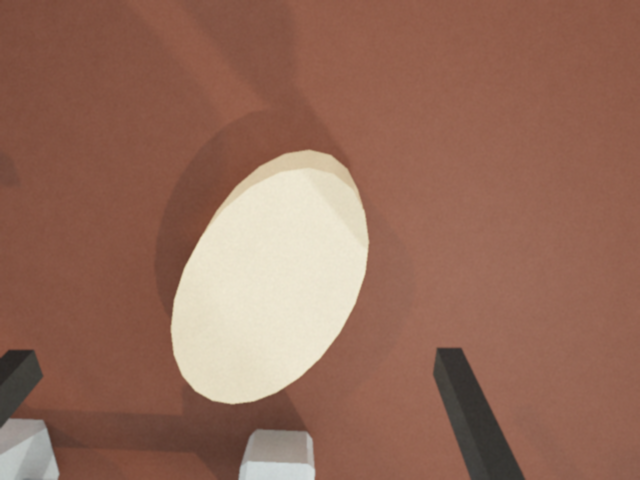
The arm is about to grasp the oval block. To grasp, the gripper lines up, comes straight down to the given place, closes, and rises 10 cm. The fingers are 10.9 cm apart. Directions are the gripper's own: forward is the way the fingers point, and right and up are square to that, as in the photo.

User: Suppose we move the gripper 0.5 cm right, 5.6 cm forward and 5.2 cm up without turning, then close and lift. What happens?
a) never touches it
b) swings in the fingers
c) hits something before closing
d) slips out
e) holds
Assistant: a
